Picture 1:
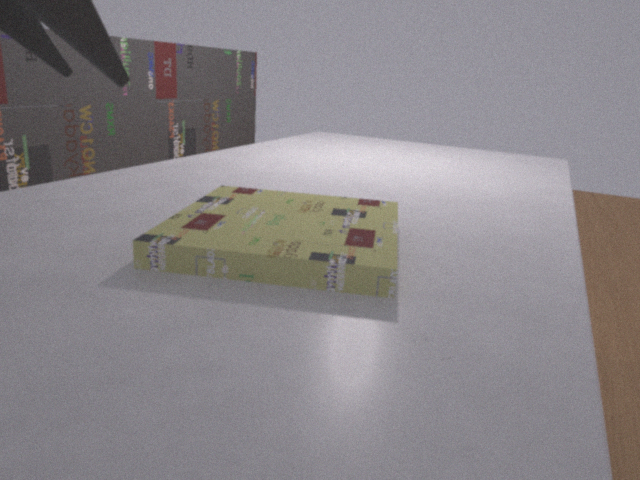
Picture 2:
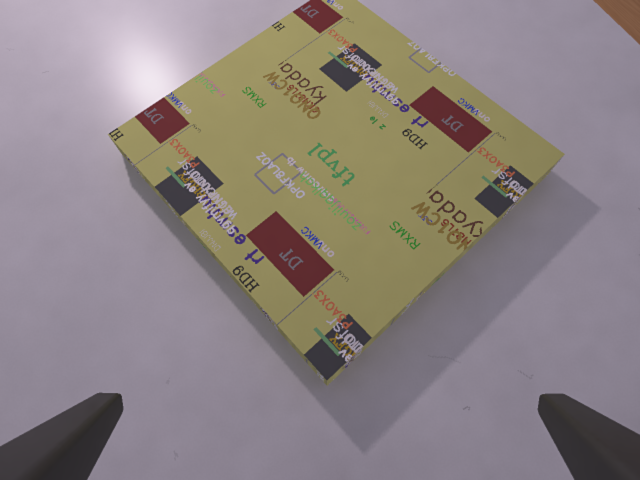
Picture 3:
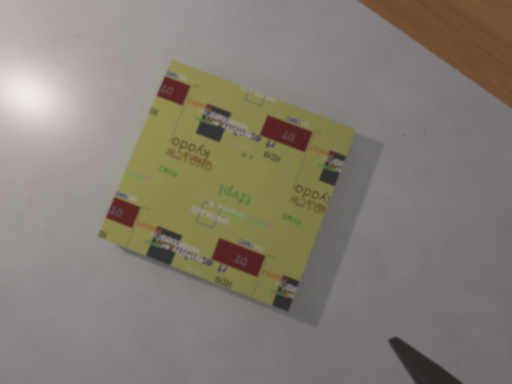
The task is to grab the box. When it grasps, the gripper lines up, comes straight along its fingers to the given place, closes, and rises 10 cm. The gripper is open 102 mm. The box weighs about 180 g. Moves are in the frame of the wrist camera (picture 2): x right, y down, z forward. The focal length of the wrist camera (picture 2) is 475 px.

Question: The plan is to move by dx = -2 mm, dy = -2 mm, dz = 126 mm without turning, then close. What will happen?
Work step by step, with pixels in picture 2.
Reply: Open fingertips: [220, 313] and [420, 313]
Their height above the table: 14 mm
Way in: clear.
The fingers overlap it by 12 mm from their tips.
They meet a corner or a slope.
That's too steep for friction to hold.
Answer: It slips out as the fingers close.

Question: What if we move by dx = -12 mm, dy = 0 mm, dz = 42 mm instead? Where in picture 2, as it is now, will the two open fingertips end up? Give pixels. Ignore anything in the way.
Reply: [140, 359] and [445, 359]

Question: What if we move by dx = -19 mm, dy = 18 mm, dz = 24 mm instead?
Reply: [93, 433] and [436, 434]
